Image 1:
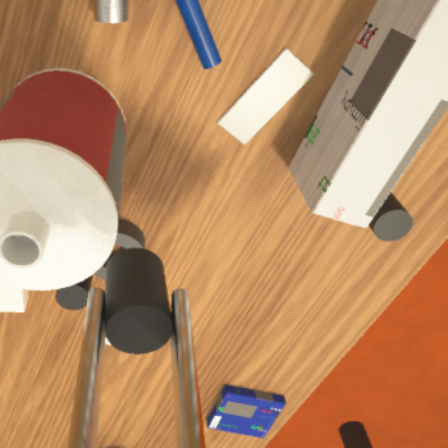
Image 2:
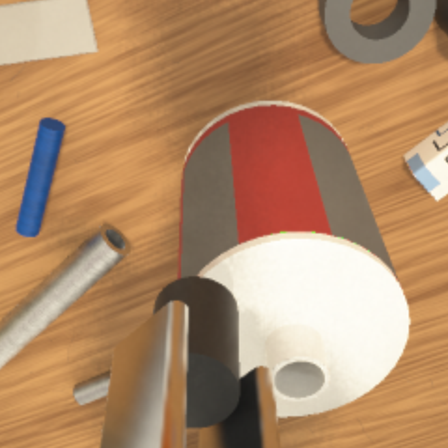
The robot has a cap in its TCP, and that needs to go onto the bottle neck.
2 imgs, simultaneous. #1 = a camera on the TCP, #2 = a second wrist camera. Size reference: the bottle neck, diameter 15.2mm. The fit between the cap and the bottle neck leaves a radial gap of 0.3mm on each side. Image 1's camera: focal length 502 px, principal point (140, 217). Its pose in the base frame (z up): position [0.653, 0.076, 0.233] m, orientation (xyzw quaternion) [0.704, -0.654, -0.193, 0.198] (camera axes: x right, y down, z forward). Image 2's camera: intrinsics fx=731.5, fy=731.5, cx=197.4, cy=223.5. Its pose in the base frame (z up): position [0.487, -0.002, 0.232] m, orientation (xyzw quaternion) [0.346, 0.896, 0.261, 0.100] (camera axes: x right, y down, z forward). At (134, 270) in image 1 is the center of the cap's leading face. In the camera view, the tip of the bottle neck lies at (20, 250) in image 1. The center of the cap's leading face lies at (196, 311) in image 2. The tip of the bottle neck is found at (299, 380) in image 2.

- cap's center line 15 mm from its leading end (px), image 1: (137, 303)
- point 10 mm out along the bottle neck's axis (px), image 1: (13, 269)
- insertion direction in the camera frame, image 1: [0.01, -0.53, 0.85]
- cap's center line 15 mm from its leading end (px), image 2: (193, 355)
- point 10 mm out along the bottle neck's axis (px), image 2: (304, 410)
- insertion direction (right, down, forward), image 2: [0.00, -0.54, 0.84]
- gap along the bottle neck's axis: 7.1 mm
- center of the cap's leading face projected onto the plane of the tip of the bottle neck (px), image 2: (196, 291)
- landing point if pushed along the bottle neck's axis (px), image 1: (135, 257)

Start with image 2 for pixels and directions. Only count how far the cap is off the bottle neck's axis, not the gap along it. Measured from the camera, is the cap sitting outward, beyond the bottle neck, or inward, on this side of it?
Inward

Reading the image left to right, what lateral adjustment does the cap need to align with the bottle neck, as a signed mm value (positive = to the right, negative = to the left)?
+22.2 mm

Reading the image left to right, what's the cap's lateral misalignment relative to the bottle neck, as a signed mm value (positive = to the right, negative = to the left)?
-22.2 mm

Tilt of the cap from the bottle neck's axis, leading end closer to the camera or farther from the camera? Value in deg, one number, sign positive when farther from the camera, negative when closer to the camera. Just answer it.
4

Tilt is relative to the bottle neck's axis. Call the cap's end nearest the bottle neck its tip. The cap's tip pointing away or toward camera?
away

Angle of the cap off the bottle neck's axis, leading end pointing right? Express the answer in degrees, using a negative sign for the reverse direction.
2
